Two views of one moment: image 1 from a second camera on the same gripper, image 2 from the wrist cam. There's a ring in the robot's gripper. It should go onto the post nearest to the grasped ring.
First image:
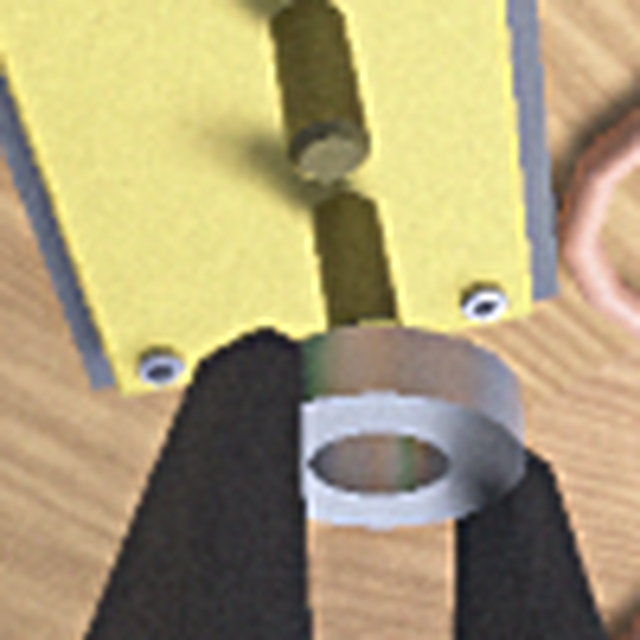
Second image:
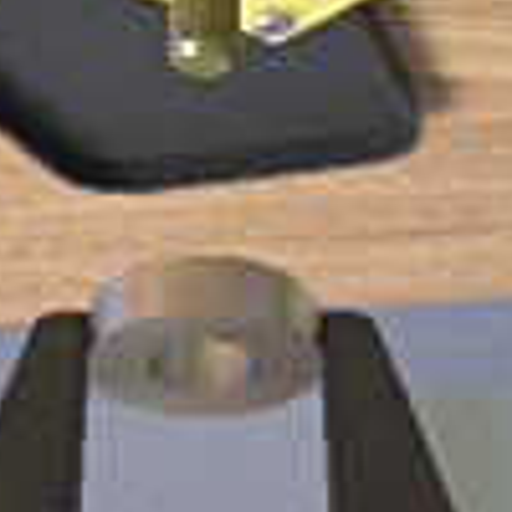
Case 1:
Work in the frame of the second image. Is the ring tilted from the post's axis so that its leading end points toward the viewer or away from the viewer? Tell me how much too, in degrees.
12 degrees away

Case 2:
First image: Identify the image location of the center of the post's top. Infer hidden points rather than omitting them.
(331, 159)

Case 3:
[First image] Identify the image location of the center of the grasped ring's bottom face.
(379, 394)

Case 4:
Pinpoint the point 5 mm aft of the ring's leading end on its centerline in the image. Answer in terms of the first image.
(379, 461)

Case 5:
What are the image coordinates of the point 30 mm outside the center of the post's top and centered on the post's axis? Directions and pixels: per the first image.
(387, 473)

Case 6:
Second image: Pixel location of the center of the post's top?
(205, 65)

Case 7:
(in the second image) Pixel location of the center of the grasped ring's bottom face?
(204, 311)

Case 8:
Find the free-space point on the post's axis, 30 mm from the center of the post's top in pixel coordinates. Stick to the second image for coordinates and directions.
(204, 380)

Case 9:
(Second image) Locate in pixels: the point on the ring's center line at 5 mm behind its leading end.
(204, 364)

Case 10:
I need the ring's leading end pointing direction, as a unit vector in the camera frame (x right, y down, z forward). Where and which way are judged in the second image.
[0.00, -0.73, 0.68]

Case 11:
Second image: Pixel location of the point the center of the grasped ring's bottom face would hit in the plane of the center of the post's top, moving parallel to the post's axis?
(205, 68)

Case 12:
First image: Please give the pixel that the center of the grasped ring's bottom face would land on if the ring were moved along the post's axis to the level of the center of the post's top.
(336, 155)
